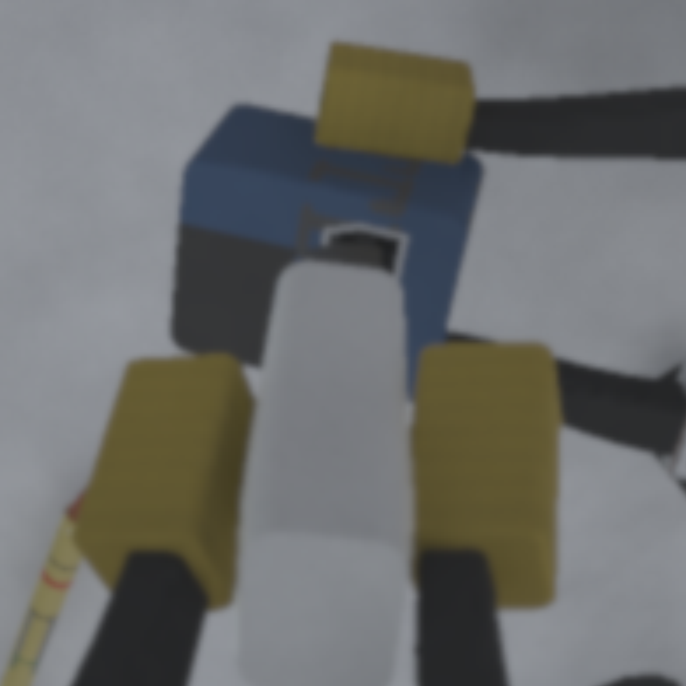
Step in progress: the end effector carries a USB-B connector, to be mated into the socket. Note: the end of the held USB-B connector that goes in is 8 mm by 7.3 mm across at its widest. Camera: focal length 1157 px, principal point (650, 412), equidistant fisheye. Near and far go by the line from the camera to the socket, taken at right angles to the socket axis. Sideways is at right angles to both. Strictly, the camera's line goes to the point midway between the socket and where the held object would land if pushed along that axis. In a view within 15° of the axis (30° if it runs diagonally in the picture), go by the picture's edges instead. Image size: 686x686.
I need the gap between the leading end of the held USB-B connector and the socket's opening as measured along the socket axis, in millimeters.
15.4

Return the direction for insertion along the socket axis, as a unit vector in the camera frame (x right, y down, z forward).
[-0.02, -0.59, 0.81]

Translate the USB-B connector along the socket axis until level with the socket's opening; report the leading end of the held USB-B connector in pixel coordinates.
(367, 209)

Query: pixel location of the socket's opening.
(360, 264)

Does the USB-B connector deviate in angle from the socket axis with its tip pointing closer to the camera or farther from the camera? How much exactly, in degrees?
8 deg farther

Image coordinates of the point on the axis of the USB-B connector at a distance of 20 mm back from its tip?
(330, 381)

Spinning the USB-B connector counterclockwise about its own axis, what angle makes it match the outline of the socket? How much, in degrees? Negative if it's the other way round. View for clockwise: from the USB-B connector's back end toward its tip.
-2

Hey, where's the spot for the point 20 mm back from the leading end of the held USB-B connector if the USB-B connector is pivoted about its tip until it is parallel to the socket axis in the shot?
(290, 399)

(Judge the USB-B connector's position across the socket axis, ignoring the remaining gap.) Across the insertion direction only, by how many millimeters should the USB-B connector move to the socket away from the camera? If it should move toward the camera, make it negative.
+6.8 mm

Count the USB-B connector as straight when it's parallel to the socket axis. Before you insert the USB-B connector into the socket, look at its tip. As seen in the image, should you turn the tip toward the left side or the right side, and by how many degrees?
The right side, 7 degrees

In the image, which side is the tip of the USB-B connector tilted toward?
Left

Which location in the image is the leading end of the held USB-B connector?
(338, 279)

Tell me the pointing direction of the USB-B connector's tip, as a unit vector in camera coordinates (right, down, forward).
[-0.21, -0.52, 0.83]

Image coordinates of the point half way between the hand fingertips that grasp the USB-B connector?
(340, 390)
